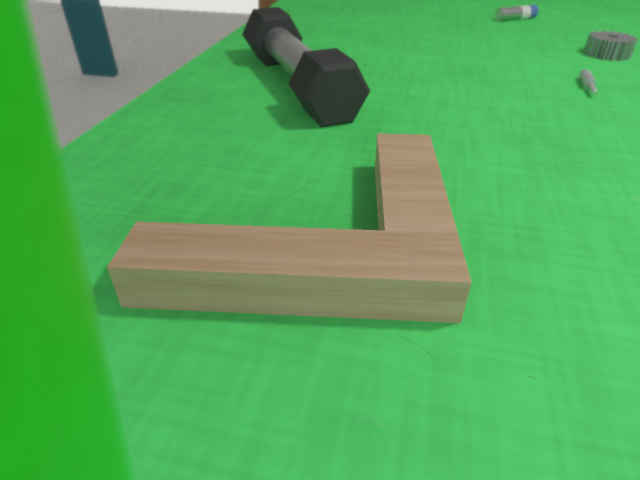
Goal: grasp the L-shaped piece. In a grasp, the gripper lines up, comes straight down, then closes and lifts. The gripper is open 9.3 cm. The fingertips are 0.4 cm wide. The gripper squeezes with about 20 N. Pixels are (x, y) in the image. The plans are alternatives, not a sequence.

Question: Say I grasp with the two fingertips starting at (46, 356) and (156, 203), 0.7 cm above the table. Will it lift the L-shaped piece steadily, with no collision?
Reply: No

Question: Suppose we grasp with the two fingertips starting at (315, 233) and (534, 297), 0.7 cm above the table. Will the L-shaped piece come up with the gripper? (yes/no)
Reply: yes

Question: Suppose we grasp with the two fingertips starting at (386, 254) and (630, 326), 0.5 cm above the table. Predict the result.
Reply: A finger hits the L-shaped piece on the way in.
